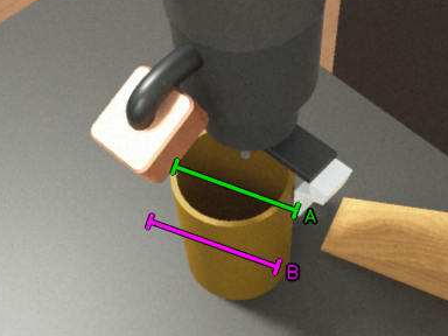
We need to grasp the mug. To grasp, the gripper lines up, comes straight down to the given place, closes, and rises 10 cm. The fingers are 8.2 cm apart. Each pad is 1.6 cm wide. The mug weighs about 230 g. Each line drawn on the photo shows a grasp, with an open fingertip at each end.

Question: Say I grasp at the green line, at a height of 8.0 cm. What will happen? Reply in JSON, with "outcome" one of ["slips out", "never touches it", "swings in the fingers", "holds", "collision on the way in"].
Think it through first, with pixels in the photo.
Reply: Open fingertips: [175, 166] and [296, 210]
Way in: clear.
The fingers overlap it by 2.4 cm from their tips.
Width at the pads: 7.2 cm
Once gripped, the pads press on it head-on.
Weight: about 230 g
Center of mass: [240, 212], 0.3 cm horizontally from the middle of where it's gripped
The pads can hold that.
Answer: {"outcome": "holds"}
